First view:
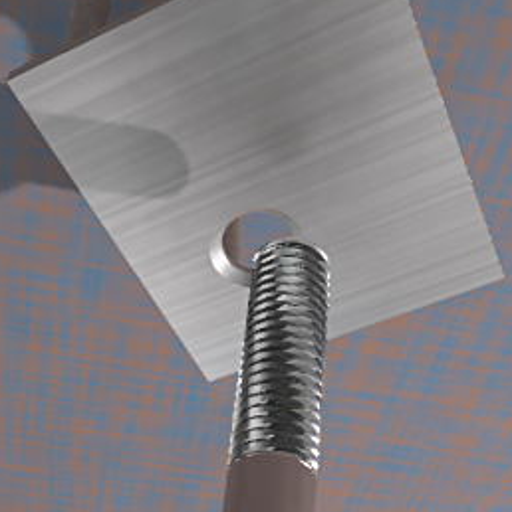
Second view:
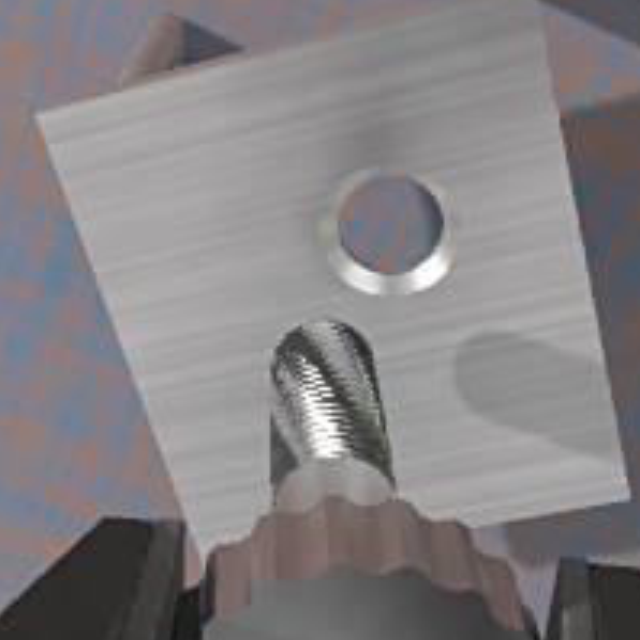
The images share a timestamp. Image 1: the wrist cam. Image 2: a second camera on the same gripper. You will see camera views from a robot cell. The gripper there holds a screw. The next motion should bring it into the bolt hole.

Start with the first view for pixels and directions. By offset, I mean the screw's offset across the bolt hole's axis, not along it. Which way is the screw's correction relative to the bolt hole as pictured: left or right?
Left
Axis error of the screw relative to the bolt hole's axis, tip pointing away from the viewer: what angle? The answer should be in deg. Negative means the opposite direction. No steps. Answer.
-8
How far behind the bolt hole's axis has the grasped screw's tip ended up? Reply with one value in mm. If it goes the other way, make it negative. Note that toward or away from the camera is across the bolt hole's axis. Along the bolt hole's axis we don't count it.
-7.9
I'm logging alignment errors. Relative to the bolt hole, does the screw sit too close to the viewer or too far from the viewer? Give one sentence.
It sits too close to the viewer.
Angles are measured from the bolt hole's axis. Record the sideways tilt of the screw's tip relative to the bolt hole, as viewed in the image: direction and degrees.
Right, 5°
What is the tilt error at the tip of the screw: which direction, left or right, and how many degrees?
Right, 5°
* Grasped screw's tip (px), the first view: (292, 264)
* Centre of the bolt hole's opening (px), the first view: (258, 249)
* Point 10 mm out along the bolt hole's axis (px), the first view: (258, 292)
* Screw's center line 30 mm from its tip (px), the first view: (273, 459)
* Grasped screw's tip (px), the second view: (321, 366)
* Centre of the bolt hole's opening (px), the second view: (389, 231)
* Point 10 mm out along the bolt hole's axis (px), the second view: (384, 274)
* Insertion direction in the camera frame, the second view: [0.11, -0.59, 0.80]
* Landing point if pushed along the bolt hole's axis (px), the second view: (333, 297)
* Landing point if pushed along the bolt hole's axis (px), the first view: (289, 199)
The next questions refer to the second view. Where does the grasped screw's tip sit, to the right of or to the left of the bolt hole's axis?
Left
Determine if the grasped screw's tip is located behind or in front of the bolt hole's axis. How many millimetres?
Behind, 7.8 mm
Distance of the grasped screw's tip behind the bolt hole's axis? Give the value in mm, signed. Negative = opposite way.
7.8
